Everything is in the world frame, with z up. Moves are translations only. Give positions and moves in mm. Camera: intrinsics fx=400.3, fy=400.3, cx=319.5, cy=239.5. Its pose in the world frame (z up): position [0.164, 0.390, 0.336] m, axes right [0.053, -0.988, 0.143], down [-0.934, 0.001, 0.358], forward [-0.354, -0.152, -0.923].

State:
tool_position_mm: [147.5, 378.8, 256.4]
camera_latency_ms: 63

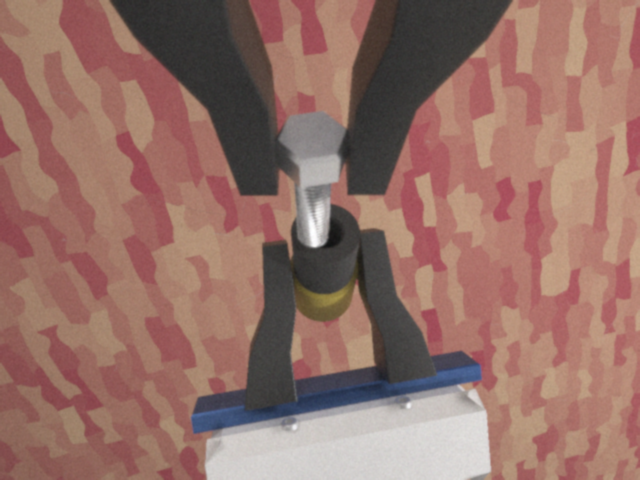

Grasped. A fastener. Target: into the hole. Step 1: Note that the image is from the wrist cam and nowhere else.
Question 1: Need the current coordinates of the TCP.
[147.5, 378.8, 256.4]

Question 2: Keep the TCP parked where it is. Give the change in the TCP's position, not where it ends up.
[0.0, 0.0, 0.0]
